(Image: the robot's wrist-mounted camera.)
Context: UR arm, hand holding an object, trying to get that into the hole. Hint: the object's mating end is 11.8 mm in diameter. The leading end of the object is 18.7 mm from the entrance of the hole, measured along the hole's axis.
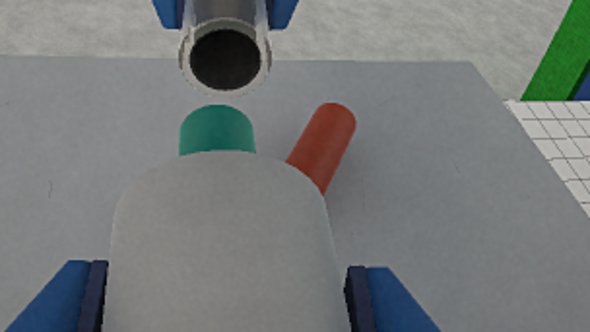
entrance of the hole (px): (225, 60)
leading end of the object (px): (216, 131)
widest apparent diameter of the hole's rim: 66 px
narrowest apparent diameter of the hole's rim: 56 px
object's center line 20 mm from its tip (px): (220, 226)
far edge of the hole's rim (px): (225, 88)
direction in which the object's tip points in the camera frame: [-0.04, -0.53, 0.85]
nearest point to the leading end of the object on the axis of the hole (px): (225, 120)
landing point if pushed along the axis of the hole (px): (217, 70)

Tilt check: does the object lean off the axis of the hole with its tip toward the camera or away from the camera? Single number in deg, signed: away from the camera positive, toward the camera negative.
-4

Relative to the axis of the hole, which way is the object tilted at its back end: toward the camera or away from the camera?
away

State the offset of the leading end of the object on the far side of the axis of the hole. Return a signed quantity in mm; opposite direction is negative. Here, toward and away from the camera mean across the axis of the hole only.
2
